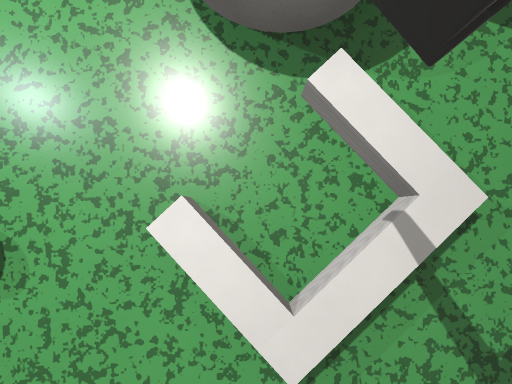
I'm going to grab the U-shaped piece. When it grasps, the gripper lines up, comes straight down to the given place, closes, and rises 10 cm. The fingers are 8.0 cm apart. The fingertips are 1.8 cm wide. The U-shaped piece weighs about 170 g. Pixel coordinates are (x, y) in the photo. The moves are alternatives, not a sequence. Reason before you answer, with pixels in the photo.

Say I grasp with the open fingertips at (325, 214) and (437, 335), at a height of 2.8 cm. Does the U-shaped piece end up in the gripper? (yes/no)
Way in: clear.
Between the pads: nothing. They close 0.3 cm short of it.
Answer: no

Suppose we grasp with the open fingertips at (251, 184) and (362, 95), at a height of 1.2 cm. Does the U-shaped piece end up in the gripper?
Way in: a finger hits the U-shaped piece at (362, 69).
Answer: No.
